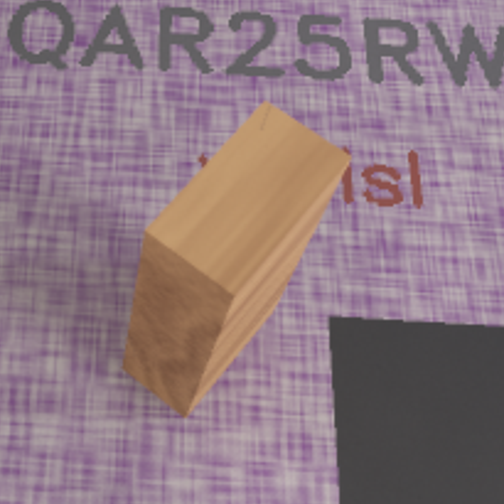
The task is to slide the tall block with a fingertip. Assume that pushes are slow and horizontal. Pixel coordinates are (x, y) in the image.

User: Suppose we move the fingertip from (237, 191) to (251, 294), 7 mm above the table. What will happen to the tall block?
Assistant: It slides, and turns clockwise by about 20° (seen from above).

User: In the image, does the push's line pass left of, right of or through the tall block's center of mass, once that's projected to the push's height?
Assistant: Right of it

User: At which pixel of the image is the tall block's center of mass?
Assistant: (220, 277)

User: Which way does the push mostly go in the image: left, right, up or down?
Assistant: down
